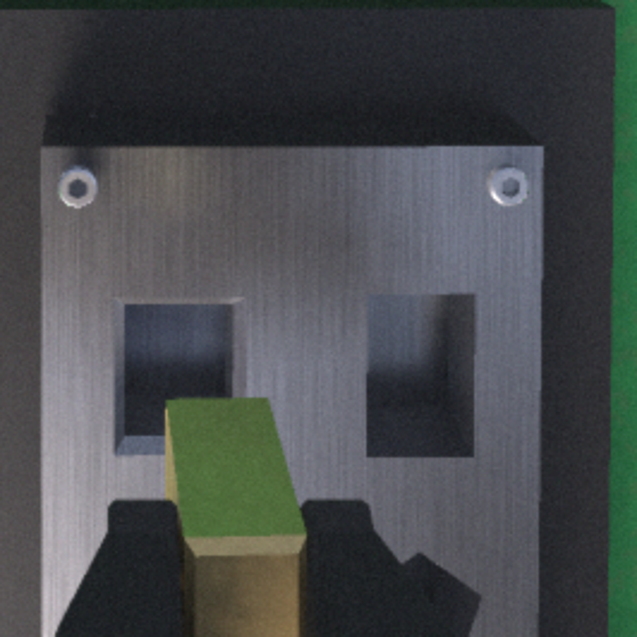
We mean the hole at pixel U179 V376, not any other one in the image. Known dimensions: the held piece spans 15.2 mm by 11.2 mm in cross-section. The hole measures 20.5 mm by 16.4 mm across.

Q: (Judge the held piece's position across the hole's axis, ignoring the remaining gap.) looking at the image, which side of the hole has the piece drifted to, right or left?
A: right
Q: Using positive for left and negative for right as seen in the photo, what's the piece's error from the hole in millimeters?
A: -3.1 mm
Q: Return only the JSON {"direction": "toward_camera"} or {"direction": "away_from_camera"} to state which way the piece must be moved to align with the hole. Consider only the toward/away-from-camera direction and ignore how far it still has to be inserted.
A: {"direction": "away_from_camera"}
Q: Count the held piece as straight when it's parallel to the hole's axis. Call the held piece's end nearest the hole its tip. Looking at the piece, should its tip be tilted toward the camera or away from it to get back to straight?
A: away
